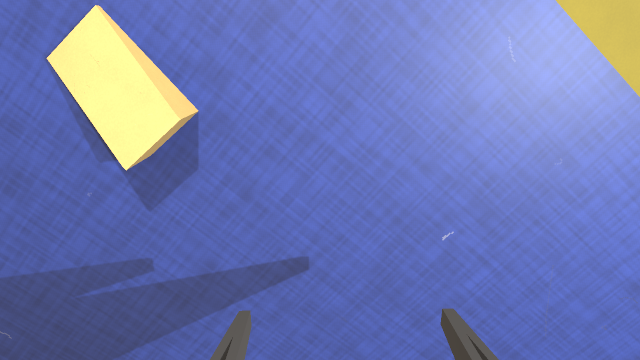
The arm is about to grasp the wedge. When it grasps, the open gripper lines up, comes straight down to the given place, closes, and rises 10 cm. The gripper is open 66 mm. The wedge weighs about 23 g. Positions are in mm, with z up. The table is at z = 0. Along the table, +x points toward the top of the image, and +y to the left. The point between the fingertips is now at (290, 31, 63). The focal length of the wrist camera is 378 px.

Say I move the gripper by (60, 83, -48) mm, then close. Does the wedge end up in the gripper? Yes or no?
No
